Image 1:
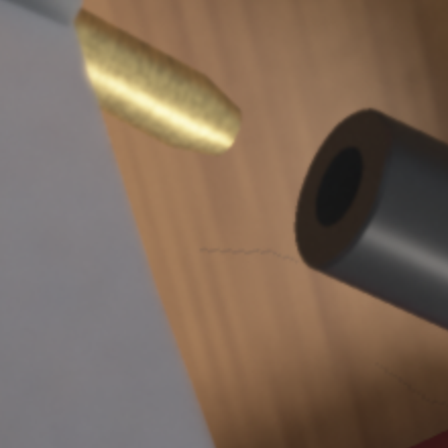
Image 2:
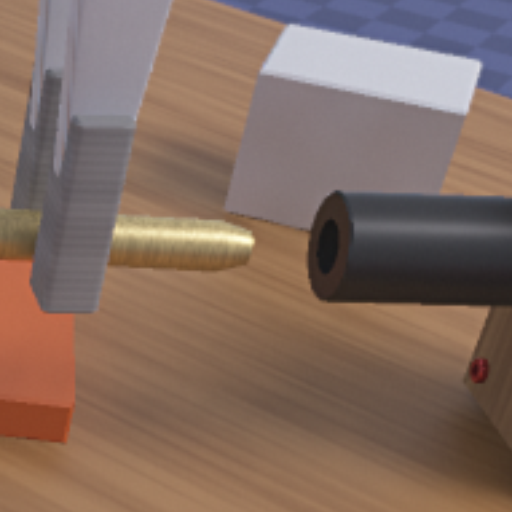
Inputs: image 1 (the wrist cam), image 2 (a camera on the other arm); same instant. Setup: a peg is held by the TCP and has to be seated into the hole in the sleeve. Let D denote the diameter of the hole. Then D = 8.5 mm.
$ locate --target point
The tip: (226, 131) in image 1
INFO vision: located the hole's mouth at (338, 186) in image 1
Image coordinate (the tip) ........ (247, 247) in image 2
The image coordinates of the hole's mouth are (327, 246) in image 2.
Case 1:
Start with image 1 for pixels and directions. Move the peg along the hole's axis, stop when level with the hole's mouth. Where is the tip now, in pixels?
(337, 183)
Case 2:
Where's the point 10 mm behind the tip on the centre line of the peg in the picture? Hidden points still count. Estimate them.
(140, 85)
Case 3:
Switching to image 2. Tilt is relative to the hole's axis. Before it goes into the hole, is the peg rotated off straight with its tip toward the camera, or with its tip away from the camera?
It's rotated with its tip toward the camera.
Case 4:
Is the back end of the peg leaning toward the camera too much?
No
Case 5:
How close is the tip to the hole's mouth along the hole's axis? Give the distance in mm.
12.7 mm
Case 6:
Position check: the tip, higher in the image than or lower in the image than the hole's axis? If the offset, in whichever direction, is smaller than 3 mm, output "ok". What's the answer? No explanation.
ok
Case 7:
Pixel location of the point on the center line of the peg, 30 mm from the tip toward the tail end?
(56, 237)
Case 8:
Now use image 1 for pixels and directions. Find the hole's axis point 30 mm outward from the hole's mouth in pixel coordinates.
(72, 62)
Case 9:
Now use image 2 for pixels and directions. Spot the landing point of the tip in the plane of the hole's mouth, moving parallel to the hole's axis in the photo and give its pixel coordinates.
(326, 250)
